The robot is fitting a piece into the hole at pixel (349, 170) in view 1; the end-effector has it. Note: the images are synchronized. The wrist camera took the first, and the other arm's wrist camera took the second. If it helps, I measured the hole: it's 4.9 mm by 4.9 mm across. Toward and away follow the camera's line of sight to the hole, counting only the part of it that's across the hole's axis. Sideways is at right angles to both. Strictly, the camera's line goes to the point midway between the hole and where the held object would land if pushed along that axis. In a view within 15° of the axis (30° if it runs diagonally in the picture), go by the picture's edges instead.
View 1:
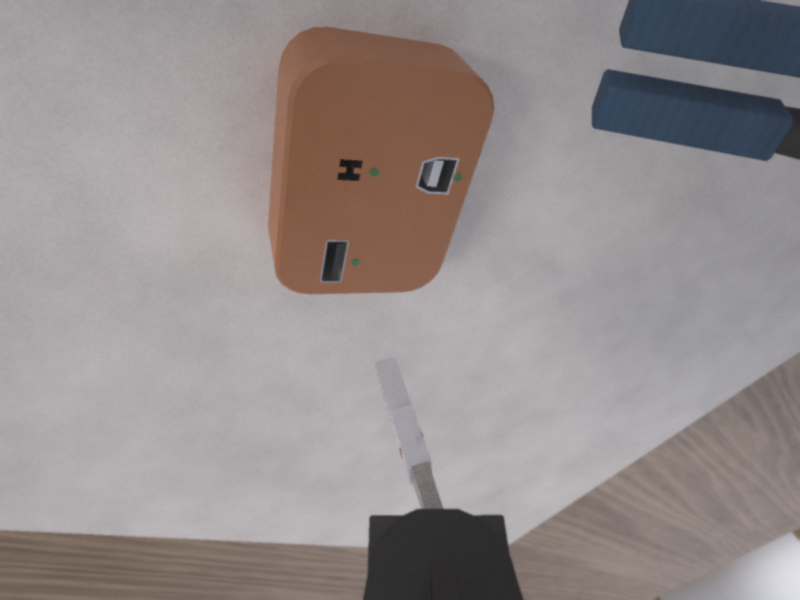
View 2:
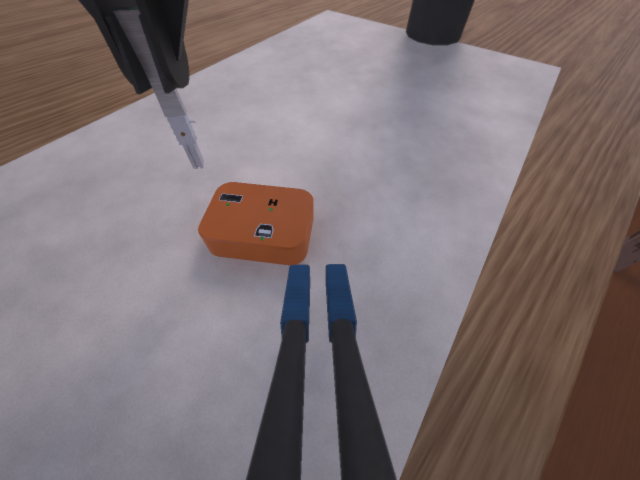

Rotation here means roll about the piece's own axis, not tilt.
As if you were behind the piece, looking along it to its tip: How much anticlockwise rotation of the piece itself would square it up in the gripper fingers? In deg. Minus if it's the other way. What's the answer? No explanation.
-5
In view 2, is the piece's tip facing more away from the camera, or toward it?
away
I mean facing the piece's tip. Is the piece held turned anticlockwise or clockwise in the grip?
clockwise
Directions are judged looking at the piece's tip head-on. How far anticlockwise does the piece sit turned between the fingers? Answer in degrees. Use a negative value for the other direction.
-5
